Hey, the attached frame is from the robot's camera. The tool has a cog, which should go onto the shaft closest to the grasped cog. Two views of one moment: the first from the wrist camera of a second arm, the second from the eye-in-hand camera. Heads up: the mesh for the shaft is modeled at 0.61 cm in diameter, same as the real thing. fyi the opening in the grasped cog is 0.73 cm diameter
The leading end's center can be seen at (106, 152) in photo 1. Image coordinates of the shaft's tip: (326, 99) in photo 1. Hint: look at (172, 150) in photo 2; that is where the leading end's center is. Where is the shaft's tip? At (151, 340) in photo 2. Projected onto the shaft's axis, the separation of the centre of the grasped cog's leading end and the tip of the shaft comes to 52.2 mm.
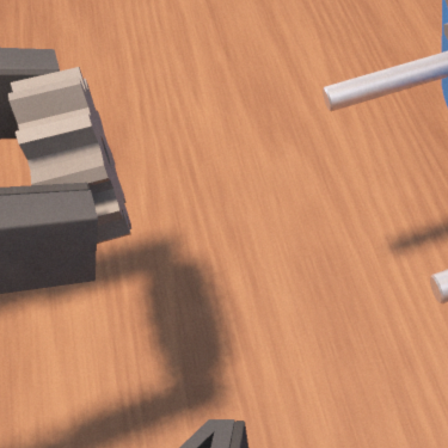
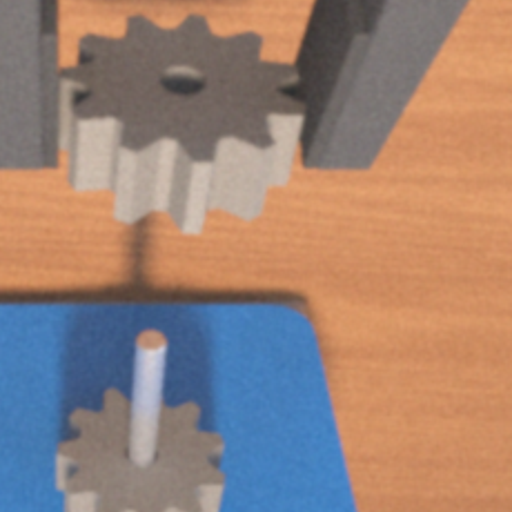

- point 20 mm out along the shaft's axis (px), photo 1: (246, 123)
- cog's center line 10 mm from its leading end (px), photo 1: (61, 163)
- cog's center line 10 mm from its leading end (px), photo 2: (179, 103)
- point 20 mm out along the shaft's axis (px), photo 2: (157, 271)
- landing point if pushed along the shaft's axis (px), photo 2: (154, 352)
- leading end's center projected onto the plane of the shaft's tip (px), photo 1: (324, 88)
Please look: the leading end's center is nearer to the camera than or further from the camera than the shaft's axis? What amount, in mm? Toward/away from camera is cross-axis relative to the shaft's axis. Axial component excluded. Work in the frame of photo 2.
nearer, 3.0 mm
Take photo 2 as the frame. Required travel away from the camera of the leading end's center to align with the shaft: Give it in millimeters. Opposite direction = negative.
3.0
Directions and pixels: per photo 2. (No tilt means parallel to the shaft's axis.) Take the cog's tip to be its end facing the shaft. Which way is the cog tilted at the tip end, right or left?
Left
